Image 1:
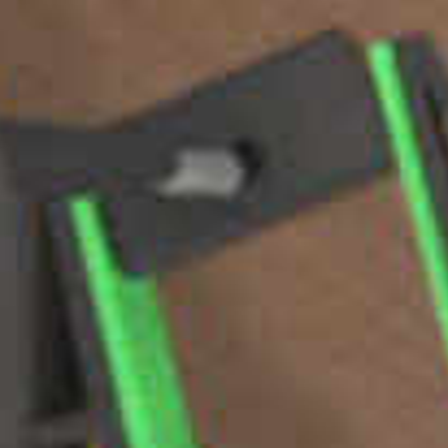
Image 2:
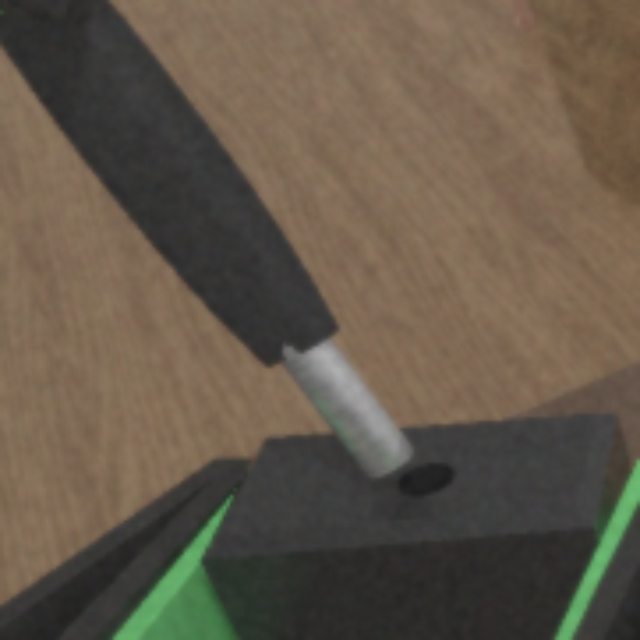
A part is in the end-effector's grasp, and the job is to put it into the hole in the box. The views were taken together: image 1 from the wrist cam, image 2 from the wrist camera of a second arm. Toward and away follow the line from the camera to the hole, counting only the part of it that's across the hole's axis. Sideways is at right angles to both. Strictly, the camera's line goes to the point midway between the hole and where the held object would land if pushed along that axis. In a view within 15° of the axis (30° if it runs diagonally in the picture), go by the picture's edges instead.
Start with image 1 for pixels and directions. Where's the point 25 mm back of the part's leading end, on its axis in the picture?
(35, 160)
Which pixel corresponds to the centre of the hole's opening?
(244, 160)
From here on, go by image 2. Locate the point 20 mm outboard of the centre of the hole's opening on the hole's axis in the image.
(341, 244)
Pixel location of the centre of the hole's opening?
(426, 479)
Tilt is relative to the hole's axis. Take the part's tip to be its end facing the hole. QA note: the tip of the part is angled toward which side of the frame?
Right
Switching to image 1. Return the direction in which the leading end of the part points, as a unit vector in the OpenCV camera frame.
[0.43, 0.09, 0.90]
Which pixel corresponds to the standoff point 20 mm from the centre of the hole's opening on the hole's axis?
(197, 153)
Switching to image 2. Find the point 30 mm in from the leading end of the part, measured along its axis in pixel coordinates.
(107, 90)
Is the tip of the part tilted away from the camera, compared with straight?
No
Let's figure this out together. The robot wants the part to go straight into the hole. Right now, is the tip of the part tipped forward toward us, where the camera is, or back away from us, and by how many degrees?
Forward toward us, 19 degrees.
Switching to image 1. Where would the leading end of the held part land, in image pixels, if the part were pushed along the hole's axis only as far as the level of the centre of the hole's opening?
(229, 173)
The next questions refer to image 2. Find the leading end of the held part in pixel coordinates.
(392, 464)
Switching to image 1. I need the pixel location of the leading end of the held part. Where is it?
(225, 173)
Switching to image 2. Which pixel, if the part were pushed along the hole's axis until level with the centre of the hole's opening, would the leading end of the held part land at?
(400, 486)
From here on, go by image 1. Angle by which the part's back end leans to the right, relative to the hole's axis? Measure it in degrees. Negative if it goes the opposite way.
-24
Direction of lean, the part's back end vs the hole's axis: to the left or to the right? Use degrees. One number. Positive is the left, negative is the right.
+24
